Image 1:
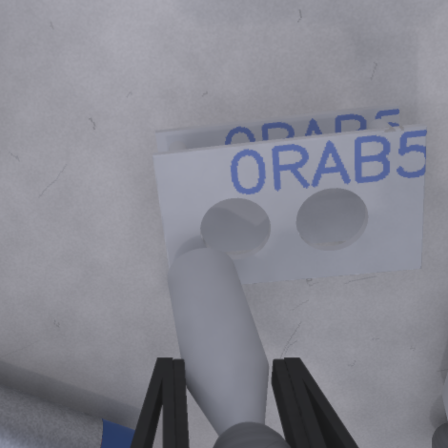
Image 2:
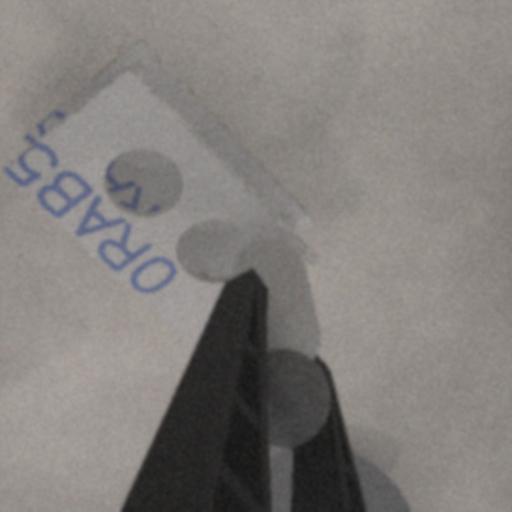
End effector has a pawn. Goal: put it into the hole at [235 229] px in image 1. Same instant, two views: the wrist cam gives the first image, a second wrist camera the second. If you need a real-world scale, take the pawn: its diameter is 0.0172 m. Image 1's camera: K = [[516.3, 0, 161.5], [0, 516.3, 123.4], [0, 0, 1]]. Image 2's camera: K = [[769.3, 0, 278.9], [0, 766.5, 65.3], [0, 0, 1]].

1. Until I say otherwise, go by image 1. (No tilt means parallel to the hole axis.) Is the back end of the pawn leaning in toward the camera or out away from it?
away
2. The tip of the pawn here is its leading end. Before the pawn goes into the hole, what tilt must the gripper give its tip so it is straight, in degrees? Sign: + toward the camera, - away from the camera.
-10°
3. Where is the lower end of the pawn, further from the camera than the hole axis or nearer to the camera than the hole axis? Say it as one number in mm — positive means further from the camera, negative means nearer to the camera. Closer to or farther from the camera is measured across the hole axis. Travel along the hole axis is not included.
+8
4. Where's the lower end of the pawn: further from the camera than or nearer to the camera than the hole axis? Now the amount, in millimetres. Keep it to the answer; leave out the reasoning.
Further, 8 mm
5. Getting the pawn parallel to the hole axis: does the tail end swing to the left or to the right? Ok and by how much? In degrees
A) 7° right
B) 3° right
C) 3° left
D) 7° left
D
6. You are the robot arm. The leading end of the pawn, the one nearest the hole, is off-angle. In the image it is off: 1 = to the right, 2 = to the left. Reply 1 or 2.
2
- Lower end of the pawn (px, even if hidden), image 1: (200, 273)
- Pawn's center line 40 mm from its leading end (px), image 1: (241, 430)
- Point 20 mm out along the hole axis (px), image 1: (244, 277)
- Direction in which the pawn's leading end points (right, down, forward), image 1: [-0.12, -0.46, 0.88]
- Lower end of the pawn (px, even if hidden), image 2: (268, 273)
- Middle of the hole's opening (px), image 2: (214, 251)
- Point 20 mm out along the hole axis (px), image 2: (209, 308)
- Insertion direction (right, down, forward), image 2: [-0.02, -0.37, 0.93]
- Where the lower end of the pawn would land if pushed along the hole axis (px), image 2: (268, 259)
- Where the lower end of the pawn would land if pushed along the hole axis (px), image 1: (200, 260)
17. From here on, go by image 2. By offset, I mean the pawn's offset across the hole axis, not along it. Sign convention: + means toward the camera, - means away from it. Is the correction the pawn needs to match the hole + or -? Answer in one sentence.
The correction is +.
